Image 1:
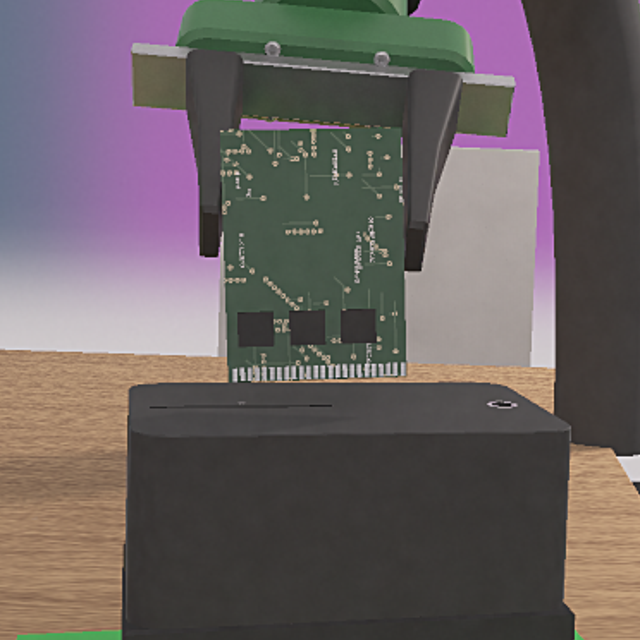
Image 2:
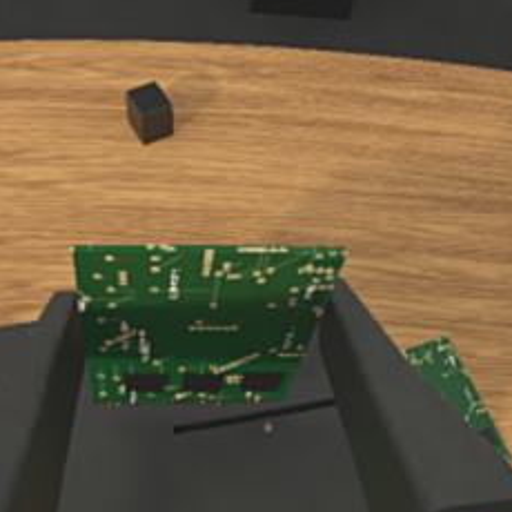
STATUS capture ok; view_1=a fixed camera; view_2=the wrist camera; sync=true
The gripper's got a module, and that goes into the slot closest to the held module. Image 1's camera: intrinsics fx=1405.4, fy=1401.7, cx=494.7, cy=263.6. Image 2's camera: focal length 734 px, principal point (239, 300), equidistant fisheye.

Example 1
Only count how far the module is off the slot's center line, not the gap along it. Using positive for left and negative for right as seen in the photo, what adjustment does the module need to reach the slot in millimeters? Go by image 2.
-20.3 mm
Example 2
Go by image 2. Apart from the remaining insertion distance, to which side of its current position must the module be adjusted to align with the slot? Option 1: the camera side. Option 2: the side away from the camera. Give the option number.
2
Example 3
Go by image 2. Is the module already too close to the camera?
Yes
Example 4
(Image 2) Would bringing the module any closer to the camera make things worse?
Yes
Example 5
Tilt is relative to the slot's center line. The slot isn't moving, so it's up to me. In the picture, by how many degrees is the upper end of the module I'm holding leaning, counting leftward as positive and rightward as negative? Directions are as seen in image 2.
-3°
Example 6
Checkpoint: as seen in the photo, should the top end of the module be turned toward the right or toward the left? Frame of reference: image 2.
left
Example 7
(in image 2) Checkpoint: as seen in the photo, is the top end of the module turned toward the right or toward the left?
right
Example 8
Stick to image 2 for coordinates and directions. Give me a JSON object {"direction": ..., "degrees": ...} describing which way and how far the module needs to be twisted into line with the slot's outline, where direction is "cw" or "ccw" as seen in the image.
{"direction": "ccw", "degrees": 8}
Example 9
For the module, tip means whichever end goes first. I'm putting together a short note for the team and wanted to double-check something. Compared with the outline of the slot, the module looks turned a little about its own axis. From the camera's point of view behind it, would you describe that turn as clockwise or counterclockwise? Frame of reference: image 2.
Clockwise
